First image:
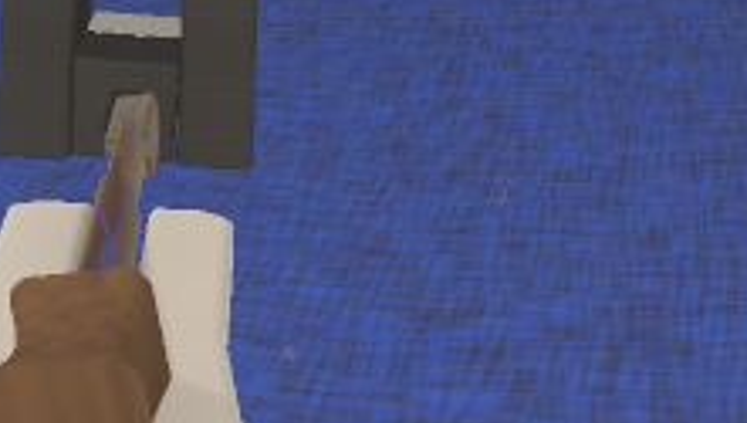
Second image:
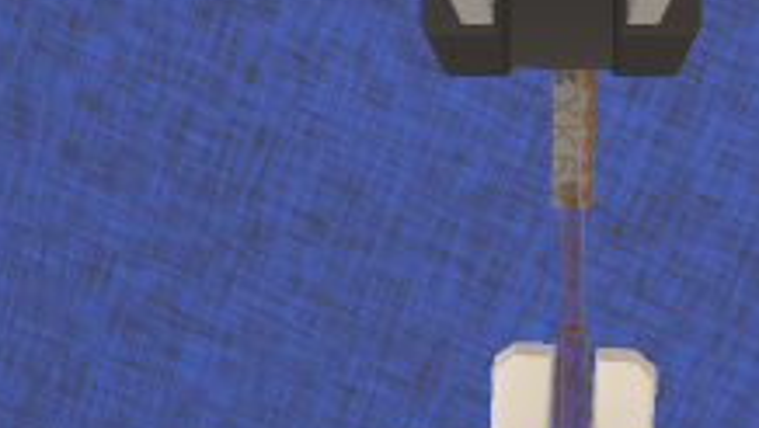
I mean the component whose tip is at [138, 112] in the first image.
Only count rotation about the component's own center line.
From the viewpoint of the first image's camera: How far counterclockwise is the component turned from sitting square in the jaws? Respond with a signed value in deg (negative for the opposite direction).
+10
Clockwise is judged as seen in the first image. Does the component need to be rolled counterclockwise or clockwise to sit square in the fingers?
Clockwise
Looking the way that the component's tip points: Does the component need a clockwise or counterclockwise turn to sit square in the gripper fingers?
Clockwise
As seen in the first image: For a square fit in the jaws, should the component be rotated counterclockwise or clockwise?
Clockwise
